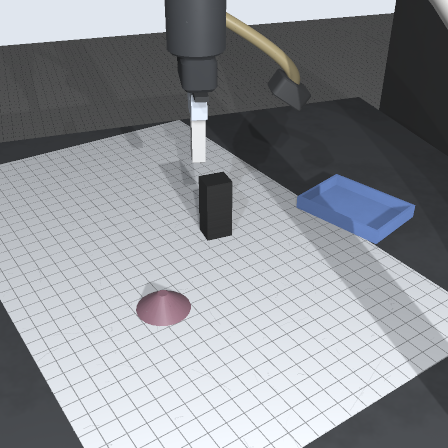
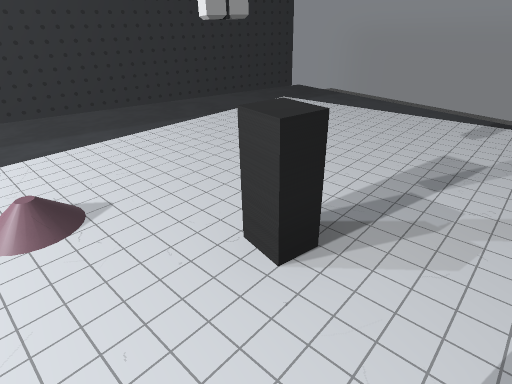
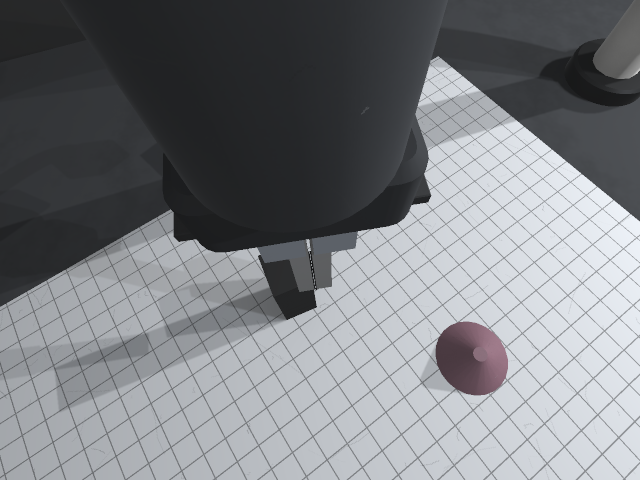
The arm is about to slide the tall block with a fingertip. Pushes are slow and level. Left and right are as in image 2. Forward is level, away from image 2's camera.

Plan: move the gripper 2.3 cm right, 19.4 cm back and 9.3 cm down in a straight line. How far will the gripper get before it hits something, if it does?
All the way
